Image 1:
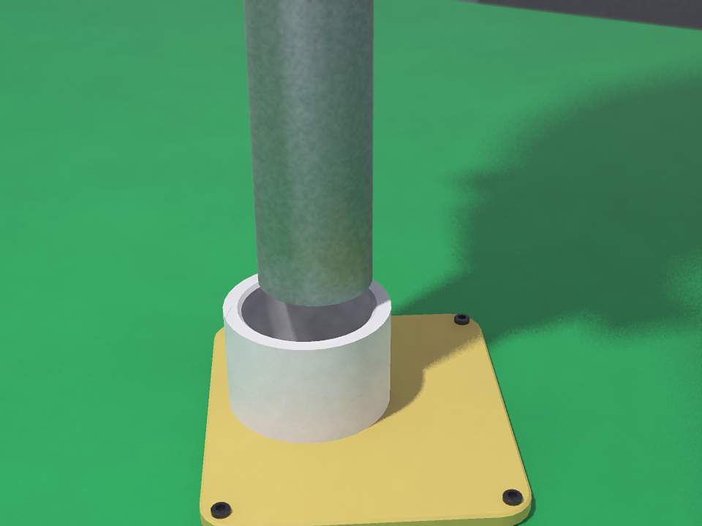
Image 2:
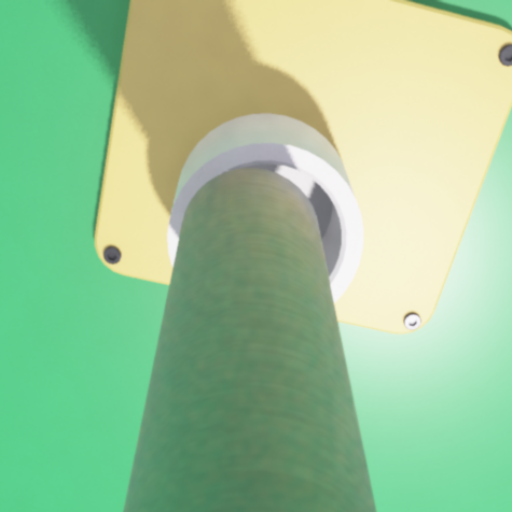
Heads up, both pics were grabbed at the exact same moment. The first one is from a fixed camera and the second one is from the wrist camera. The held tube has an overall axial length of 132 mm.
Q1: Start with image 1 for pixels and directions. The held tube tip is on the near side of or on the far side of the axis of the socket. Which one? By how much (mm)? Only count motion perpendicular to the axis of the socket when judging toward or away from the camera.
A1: 4.3 mm to the far side
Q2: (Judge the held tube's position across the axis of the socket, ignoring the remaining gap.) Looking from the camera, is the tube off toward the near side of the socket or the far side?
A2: Far side
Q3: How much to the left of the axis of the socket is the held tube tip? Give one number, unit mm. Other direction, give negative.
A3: -2.4
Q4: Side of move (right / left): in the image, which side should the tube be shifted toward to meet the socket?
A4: Left
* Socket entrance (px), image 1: (307, 304)
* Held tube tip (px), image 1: (315, 277)
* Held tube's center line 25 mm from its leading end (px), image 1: (313, 193)
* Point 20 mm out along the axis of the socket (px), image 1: (305, 238)
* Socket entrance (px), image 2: (265, 242)
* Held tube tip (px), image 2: (250, 236)
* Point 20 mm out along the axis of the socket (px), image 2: (266, 274)
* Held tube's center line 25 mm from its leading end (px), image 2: (250, 279)
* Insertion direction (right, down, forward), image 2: [0.00, -0.52, 0.86]
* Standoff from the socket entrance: 5.9 mm
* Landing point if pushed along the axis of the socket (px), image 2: (250, 228)
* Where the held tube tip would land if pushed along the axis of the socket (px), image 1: (315, 296)
